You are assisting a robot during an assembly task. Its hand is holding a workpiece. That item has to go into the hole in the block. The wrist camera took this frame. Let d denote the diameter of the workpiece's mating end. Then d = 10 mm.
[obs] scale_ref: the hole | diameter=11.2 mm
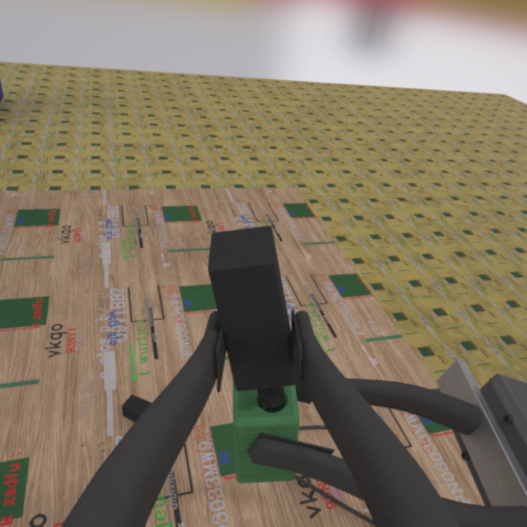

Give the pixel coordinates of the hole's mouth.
(272, 399)
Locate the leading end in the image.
(272, 397)
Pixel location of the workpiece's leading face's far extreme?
(272, 386)
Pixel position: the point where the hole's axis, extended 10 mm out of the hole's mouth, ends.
(272, 381)
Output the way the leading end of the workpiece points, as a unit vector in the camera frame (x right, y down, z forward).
[0.13, 0.77, 0.62]
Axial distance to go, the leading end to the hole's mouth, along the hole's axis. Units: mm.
1.7 mm
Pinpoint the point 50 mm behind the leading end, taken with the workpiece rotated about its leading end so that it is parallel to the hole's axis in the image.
(274, 294)
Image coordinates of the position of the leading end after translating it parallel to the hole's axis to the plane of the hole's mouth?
(272, 399)
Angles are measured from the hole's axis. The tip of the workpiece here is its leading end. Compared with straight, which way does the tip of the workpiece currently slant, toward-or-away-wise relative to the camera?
Away from the camera
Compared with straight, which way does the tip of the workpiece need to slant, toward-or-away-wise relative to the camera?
Toward the camera
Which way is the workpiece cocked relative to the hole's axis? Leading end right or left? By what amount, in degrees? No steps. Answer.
right, 8°
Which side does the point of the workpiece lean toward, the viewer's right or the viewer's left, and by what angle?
The viewer's right, 8°
